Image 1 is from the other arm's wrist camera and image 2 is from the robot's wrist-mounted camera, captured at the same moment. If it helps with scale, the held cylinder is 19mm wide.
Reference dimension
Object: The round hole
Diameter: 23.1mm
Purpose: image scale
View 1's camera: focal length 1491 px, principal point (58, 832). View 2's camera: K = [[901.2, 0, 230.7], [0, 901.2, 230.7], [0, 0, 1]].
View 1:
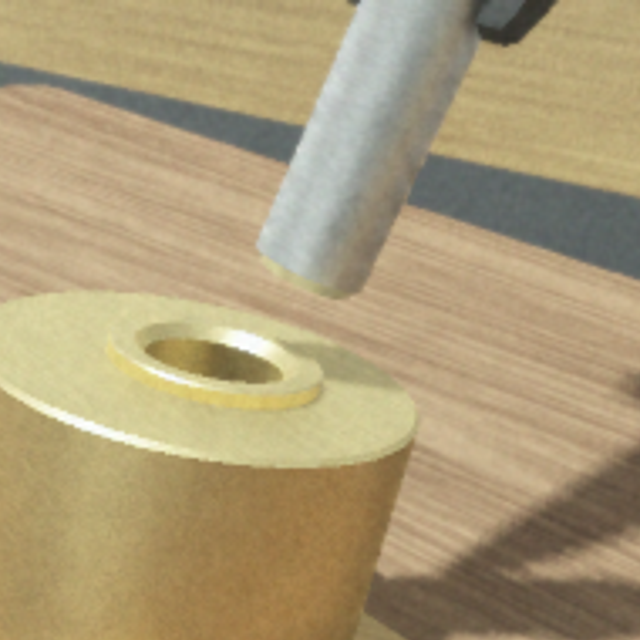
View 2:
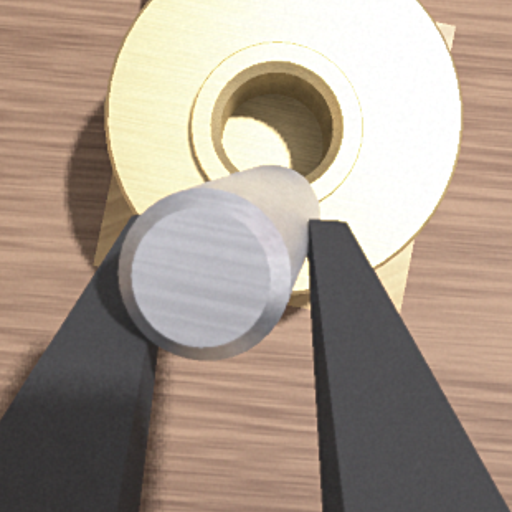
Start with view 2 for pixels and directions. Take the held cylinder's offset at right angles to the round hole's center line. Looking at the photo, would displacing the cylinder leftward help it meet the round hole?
No

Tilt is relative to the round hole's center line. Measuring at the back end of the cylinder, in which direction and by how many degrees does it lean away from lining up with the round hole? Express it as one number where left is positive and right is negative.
+7.7°

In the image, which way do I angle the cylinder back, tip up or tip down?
Tip down

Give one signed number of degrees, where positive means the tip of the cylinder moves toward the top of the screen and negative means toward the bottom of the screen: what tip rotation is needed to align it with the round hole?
-9.0

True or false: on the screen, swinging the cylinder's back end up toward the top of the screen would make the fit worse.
False

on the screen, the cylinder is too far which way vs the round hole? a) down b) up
a

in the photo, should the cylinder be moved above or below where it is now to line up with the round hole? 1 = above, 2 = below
1

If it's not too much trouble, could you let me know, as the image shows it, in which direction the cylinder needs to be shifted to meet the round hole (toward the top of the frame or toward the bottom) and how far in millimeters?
Toward the top of the frame, 18.4 mm
